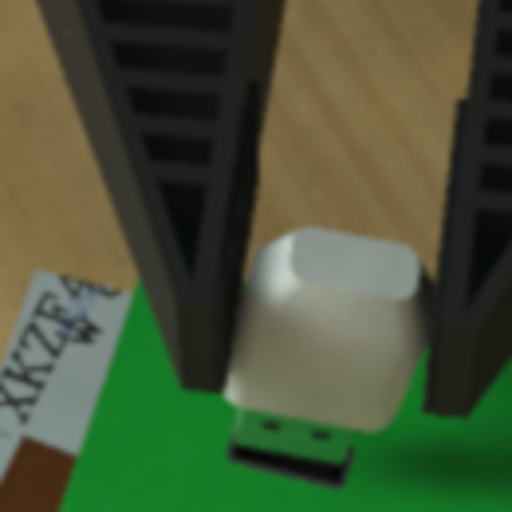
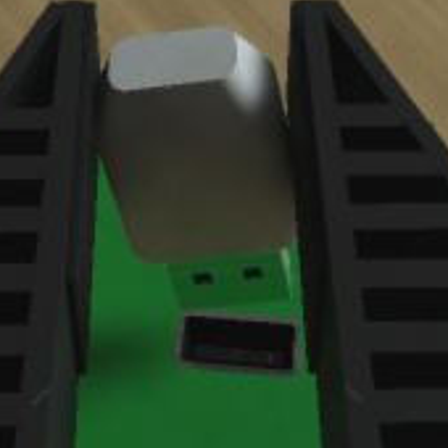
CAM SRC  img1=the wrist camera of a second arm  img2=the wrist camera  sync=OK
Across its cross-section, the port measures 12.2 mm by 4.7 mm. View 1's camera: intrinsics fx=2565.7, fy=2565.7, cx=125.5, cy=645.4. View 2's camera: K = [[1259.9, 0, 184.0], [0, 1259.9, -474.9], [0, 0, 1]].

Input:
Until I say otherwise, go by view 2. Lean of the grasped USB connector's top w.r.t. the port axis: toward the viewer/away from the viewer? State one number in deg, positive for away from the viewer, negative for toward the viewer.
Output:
+2.6

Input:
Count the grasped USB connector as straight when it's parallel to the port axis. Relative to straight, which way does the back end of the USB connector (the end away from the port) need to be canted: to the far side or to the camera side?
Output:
Camera side

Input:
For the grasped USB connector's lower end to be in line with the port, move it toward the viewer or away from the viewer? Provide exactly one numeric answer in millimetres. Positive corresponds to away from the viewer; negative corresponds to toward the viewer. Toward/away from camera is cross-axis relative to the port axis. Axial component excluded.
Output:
-2.0

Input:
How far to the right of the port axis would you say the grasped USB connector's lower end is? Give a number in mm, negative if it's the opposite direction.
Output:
+0.5

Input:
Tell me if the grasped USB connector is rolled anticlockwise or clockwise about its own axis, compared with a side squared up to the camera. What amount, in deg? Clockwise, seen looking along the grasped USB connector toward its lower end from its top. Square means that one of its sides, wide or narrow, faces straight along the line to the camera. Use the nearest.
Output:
13.6° clockwise

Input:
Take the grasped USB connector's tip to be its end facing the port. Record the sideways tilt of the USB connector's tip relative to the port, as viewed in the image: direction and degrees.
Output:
Right, 5.3°

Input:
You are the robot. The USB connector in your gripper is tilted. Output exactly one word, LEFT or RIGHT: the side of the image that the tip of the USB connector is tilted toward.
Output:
RIGHT

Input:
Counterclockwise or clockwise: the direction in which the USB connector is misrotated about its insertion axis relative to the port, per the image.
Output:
counterclockwise

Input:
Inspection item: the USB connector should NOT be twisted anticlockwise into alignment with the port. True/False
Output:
True
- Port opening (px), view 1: (290, 453)
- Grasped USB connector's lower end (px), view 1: (290, 435)
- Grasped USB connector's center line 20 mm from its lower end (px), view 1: (323, 347)
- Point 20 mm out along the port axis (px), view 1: (304, 359)
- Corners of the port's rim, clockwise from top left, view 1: (242, 421), (349, 448), (339, 485), (231, 457)
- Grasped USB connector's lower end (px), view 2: (236, 285)
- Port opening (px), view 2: (238, 342)
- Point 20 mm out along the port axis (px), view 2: (225, 237)
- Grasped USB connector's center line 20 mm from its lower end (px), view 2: (203, 169)
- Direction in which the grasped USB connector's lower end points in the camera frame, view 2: [0.18, 0.87, 0.47]
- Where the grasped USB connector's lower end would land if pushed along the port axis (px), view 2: (240, 323)
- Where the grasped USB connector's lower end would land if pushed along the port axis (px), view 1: (285, 468)

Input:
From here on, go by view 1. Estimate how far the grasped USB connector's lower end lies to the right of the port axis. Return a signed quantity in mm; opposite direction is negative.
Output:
-0.3

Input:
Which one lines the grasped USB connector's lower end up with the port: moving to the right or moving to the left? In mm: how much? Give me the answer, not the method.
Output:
0.3 mm right
